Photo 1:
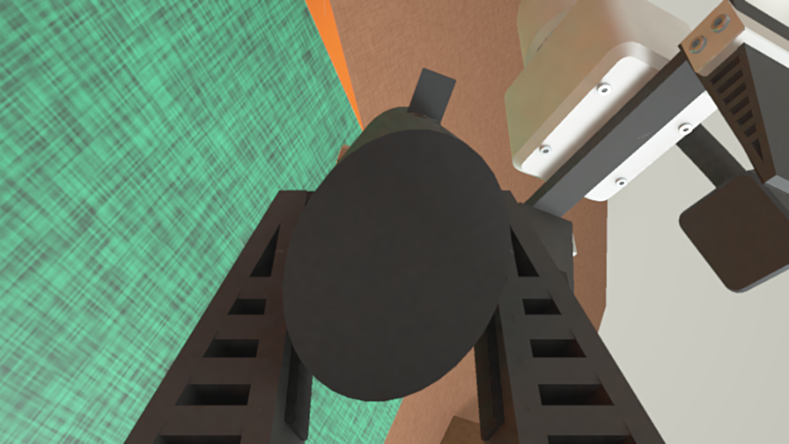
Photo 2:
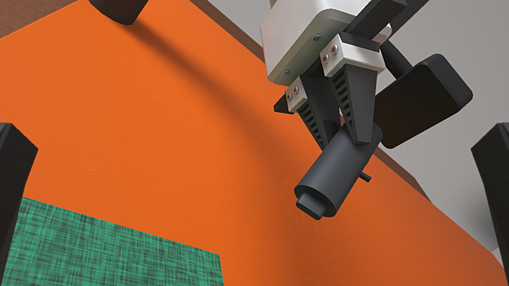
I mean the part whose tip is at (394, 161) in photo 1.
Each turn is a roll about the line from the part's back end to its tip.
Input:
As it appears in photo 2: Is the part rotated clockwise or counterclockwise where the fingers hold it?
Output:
Counterclockwise

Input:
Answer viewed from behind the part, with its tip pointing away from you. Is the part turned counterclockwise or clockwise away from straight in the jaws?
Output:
Clockwise

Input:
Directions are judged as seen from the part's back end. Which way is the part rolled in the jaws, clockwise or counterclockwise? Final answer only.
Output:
Clockwise
